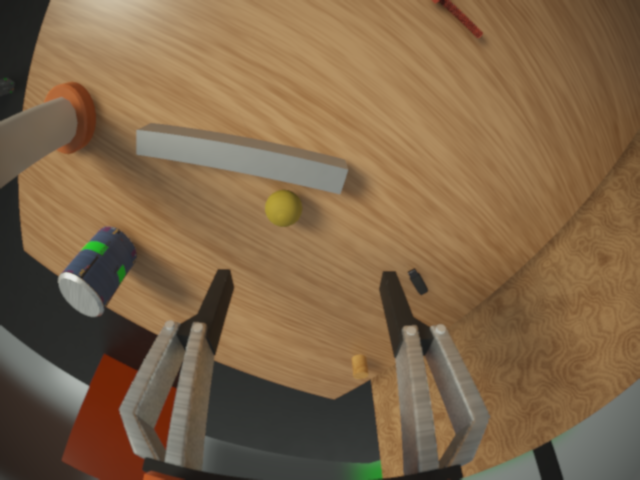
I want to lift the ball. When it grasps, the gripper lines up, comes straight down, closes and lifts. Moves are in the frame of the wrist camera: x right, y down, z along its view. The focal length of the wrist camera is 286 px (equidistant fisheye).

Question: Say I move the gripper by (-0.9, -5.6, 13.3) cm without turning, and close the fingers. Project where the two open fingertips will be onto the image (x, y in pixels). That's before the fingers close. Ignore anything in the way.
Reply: (262, 207) and (344, 208)

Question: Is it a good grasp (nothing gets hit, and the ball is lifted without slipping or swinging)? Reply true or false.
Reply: true

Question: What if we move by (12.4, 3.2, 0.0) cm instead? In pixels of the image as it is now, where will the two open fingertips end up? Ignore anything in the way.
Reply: (439, 329) and (537, 316)

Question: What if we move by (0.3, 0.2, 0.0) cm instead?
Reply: (238, 282) and (385, 284)

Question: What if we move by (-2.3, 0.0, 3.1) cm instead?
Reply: (214, 272) and (337, 274)

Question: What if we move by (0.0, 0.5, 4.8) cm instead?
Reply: (251, 276) and (367, 277)
